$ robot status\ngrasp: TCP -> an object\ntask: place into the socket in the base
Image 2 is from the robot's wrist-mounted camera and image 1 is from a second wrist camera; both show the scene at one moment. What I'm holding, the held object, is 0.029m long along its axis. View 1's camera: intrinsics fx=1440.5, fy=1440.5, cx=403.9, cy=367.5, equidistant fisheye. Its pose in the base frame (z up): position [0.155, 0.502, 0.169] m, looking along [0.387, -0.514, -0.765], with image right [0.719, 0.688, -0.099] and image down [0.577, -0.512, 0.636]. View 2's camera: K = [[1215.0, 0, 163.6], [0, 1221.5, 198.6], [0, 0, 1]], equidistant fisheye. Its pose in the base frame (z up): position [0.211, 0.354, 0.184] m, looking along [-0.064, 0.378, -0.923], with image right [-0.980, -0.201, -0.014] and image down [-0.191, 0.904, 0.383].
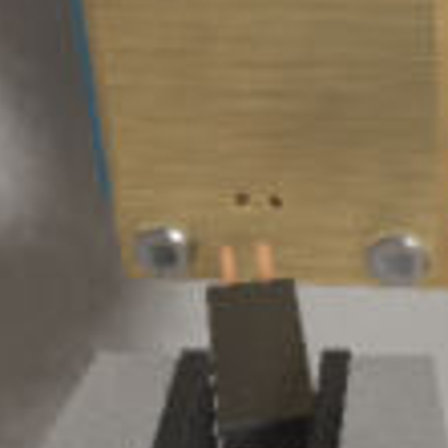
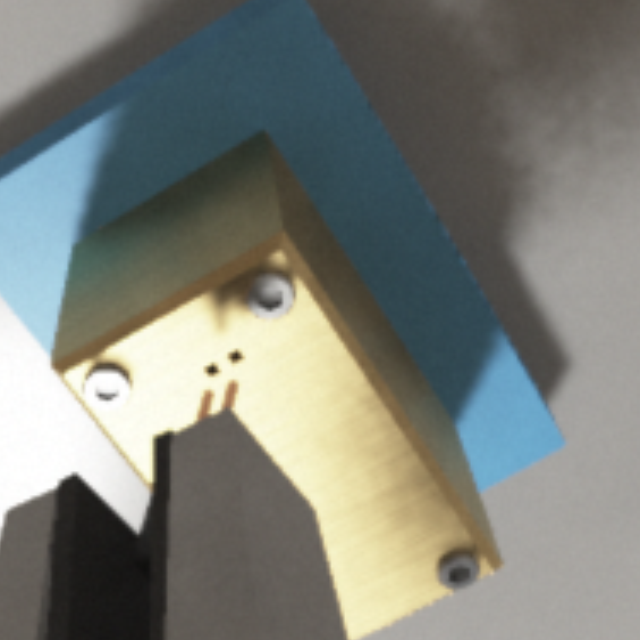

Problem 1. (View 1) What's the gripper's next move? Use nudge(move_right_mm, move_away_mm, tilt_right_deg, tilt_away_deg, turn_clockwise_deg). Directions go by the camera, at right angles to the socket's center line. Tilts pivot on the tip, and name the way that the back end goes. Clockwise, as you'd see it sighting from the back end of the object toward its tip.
nudge(-0.3, -0.9, -13, 7, -1)
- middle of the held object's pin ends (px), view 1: (244,250)
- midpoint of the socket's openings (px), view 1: (256,202)
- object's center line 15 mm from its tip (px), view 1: (256,342)
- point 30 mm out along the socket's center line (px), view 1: (192,400)
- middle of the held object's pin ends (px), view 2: (221,387)
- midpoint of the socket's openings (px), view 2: (223,363)
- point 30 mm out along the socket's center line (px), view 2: (232,507)
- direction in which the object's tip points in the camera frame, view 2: [0.21, -0.53, 0.82]
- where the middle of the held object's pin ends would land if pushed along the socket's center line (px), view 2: (219,358)
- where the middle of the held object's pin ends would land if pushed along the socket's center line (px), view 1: (258,210)

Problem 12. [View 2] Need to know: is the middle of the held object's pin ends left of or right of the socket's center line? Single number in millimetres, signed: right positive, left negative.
-0.5

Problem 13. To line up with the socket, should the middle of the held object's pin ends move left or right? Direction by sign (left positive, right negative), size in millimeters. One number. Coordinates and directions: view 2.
-0.5
